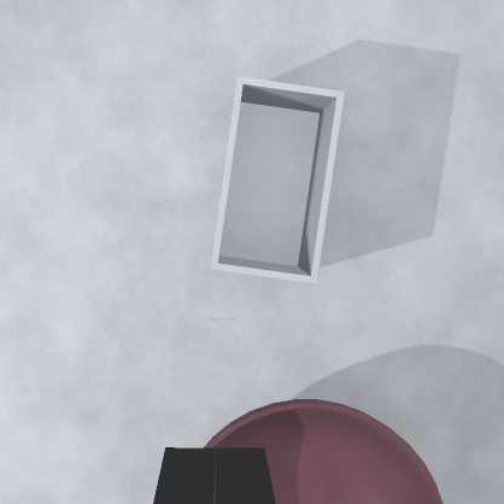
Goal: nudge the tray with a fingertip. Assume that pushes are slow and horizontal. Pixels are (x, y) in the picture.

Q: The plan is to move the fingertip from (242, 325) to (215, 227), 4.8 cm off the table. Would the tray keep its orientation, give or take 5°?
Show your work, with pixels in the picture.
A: In the picture, it goes mostly up.
The center of mass is at (271, 183). Projected to the push's height, it's at (275, 181).
The push's line passes left of the center of mass.
Pushing up, left of the center of mass, turns it clockwise.
Answer: No
